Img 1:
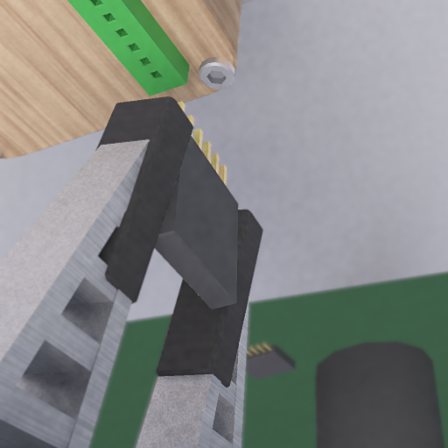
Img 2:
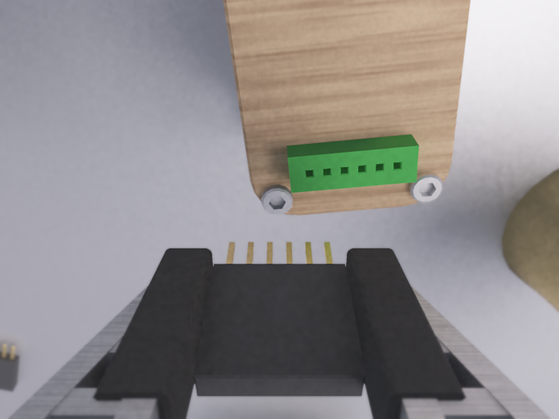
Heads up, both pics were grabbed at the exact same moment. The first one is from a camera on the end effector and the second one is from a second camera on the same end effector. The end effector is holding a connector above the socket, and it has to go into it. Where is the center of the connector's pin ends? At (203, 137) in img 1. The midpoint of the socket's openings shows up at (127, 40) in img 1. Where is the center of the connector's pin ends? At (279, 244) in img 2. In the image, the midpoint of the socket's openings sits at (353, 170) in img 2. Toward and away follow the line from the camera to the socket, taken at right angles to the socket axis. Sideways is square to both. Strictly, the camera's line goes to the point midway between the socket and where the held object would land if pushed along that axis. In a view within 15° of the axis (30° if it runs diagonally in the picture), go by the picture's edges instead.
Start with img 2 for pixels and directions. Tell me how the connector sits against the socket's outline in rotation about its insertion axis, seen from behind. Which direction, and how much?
Clockwise, 5 degrees
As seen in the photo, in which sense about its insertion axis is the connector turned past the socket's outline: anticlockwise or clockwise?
clockwise
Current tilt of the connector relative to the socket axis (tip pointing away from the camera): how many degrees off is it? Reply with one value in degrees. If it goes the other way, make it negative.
-2
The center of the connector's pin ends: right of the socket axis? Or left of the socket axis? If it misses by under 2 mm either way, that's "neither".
Left
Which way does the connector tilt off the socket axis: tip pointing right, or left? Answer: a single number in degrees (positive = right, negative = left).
1
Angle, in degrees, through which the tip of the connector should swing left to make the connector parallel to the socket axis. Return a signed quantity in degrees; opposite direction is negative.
1
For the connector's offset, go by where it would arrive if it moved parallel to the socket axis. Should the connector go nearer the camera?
Yes
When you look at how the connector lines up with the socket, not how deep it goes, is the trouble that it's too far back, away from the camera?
Yes
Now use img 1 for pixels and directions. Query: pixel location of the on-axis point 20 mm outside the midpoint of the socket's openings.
(108, 118)
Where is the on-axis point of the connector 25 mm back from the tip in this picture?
(195, 248)
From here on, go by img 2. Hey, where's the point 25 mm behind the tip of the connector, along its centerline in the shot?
(279, 356)
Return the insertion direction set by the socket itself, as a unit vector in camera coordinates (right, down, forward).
[-0.01, -0.53, 0.85]
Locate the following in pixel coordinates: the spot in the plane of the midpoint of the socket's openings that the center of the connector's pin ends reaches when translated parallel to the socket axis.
(278, 206)
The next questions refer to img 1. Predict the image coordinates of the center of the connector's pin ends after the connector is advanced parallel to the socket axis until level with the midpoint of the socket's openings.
(208, 89)
